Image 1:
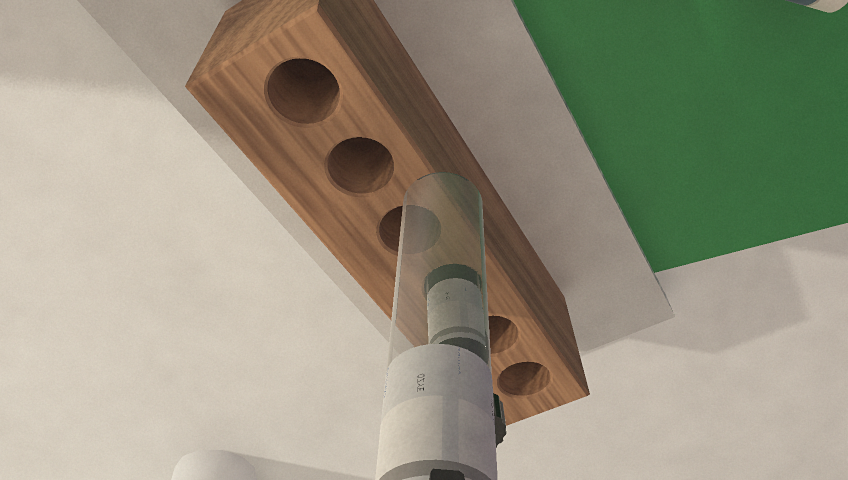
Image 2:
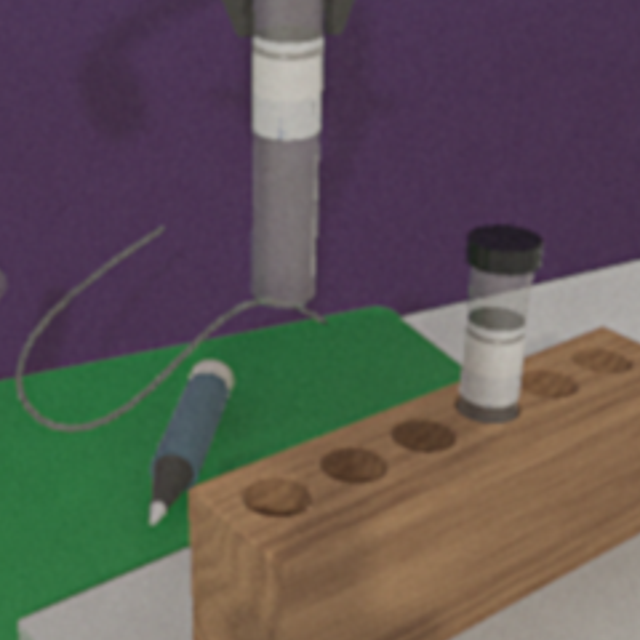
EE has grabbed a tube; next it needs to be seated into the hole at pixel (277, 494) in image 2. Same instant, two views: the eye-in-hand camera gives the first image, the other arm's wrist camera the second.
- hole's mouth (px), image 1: x=303, y=93
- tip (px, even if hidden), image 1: x=442, y=202
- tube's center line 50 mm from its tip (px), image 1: x=438, y=377
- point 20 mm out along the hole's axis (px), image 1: x=294, y=131
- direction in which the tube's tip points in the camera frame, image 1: [0.04, -0.61, 0.79]
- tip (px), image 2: x=282, y=294
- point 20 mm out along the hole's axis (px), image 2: x=278, y=432
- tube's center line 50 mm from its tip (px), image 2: x=286, y=130
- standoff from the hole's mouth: 43.9 mm
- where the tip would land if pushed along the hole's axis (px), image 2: x=280, y=426
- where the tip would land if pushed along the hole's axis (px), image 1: x=435, y=108
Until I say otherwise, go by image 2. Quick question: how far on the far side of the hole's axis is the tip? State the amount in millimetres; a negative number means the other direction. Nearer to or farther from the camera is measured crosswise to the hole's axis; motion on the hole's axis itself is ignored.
35.5
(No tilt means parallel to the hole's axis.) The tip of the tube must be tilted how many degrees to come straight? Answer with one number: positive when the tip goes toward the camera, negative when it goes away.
+3°
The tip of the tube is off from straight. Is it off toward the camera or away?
away
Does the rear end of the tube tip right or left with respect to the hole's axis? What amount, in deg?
0°
